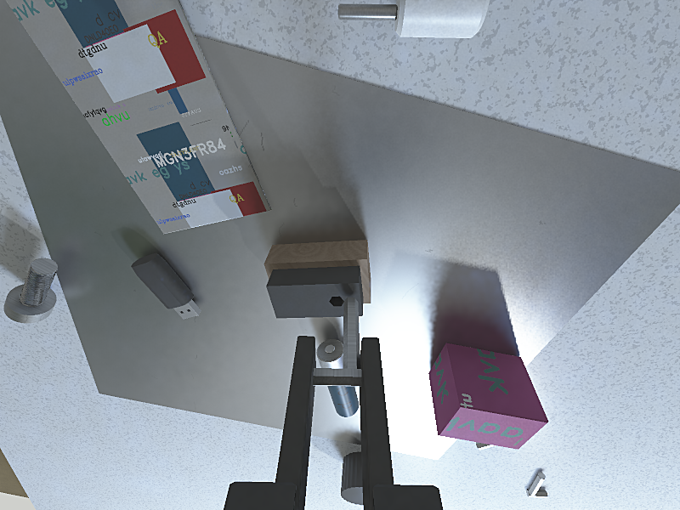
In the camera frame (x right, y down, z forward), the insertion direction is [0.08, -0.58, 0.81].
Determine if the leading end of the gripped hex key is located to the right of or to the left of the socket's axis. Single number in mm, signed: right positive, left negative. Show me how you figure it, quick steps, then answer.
Leading end at x=350, y=301, socket at x=336, y=301
Gap along the axis ≈ 2.1 mm
Pushed straight in, it lands at x=351, y=298
Its miss has a component of 14.0 px right
Scale that way ≈ 2.09 px/mm
Offset = 14.0 / 2.09 = 6.7 mm
So: +6.7
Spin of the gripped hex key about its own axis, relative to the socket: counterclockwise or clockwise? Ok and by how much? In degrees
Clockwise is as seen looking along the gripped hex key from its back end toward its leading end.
Clockwise, 8°
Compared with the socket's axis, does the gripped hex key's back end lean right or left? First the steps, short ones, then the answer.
Leading end at x=350, y=301
30 mm back along its center line: x=351, y=353
If it were straight, that would be at x=346, y=354
The difference has a component of 5.1 px right
At about 2.52 px/mm, that's 5.1 / 2.52 = 2.0 mm
Its back end leans asin(2.0 / 30) = 4° that way, so its leading end points left
So: Right
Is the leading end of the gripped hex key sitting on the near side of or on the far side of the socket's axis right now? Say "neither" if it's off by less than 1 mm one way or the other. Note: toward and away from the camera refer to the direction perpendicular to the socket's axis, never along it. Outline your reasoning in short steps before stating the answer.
Leading end at x=350, y=301, socket at x=336, y=301
Gap along the axis ≈ 2.1 mm
Pushed straight in, it lands at x=351, y=298
Its miss has a component of 4.8 px to the near side
Scale that way ≈ 1.53 px/mm
Offset = 4.8 / 1.53 = 3.1 mm
So: Near side
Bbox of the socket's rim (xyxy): [329, 296, 344, 306]
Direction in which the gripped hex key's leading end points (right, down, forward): [0.01, -0.57, 0.82]
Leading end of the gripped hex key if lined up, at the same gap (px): x=336, y=304
